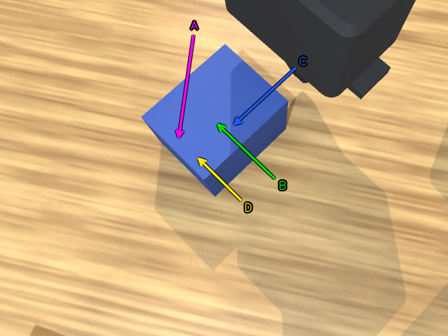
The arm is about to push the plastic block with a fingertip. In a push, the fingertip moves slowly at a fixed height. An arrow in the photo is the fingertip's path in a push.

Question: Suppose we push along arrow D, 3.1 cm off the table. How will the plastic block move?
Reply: It slides, and turns clockwise by about 25° (seen from above).
